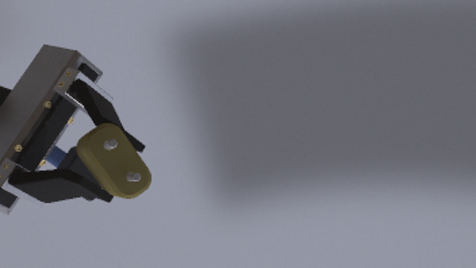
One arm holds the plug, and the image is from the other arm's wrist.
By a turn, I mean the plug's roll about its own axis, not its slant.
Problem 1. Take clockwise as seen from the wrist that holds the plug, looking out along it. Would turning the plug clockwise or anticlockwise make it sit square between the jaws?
clockwise
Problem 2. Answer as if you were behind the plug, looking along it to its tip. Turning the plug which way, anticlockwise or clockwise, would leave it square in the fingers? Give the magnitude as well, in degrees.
clockwise, 22.7 deg
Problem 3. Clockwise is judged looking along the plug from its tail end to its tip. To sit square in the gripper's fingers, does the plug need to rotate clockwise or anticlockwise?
clockwise
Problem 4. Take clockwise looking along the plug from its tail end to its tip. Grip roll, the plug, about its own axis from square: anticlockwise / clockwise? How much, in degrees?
anticlockwise, 22.7 deg
